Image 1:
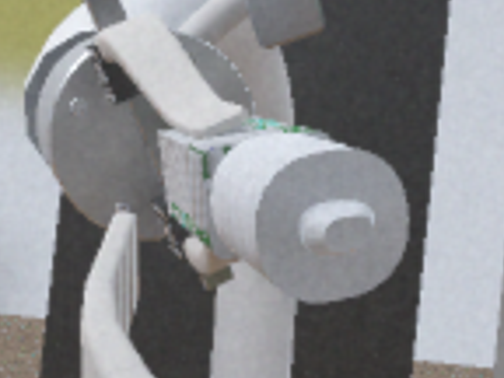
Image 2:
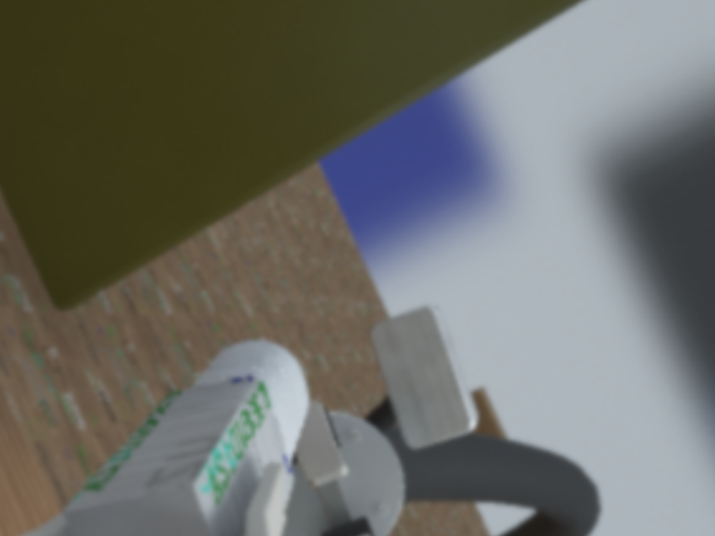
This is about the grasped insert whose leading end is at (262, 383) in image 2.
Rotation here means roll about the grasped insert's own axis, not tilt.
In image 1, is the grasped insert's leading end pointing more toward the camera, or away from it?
toward

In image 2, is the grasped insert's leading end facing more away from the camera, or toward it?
away

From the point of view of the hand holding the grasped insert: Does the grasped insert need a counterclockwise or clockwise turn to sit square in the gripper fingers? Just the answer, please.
clockwise
